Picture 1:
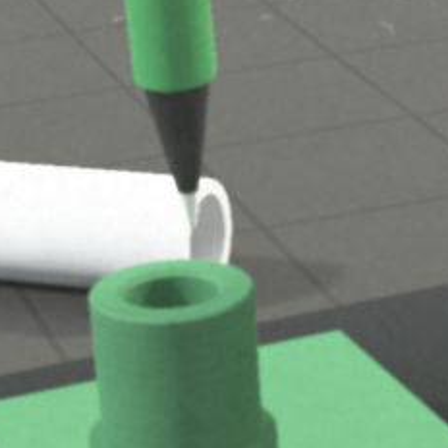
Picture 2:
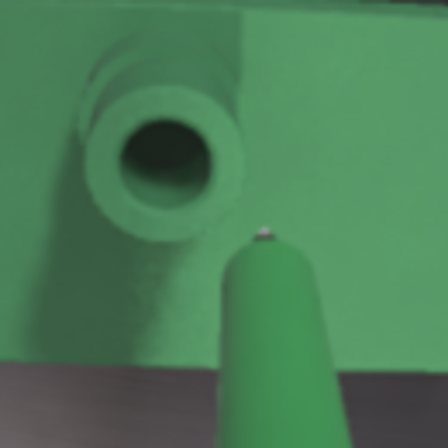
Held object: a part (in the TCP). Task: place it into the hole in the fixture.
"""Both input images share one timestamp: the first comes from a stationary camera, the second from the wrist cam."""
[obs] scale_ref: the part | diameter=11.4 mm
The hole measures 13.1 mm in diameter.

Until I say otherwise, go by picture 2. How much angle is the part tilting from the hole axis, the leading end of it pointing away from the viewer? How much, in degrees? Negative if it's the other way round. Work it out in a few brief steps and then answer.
If it were straight, the part would be seen about 20° from end-on
It's seen about 16° from end-on
Its tail end leans 20 - 16 = 4° toward the viewer, so its leading end points away from the viewer
=> 4
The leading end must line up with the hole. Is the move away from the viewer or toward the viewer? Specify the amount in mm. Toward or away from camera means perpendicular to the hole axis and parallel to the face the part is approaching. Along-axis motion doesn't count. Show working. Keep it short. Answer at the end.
Picture 2: leading end at [263, 232], hole at [165, 166]
Picture 1: leading end at [192, 226], hole at [171, 288]
Let g be the gap along the axis, d the offset away from picture 2's camera, and s the offset to the right in picture 2
s ≈ 11.8 mm
In picture 2 it looks 9.8 mm out along the axis: 0.27 g + 0.95 d - 0.13 s = 9.8
In picture 1 it looks 8.5 mm out along the axis: 0.93 g + 0.18 d + 0.32 s = 8.5
Solving: g = 2.9 mm, d = 11.1 mm
=> toward, 11.1 mm
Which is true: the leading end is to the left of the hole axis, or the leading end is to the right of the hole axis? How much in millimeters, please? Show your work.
Leading end at [263, 232], hole at [165, 166]
Gap along the axis ≈ 3.0 mm
Pushed straight in, it lands at [261, 226]
Its miss has a component of 84.4 px to the right
Scale that way ≈ 7.18 px/mm
Offset = 84.4 / 7.18 = 11.8 mm
=> right, 11.8 mm
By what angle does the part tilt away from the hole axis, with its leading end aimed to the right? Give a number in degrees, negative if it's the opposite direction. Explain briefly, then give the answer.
Leading end at [263, 232]
50 mm back along its center line: [276, 370]
If it were straight, that would be at [308, 397]
The difference has a component of 28.2 px to the left
At about 10.11 px/mm, that's 28.2 / 10.11 = 2.8 mm
Its tail end leans asin(2.8 / 50) = 3° that way, so its leading end points to the right
=> 3
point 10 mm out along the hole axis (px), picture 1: [165, 219]
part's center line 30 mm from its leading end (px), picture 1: [170, 26]
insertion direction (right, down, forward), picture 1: [0.06, 0.89, 0.45]
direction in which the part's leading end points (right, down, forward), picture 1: [0.09, 0.85, 0.52]
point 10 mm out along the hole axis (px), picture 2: [166, 187]
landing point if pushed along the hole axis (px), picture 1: [193, 245]
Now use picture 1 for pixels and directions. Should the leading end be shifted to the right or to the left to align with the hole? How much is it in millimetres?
left, 3.5 mm
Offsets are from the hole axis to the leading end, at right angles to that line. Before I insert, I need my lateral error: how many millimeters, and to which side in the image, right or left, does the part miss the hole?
3.5 mm, right
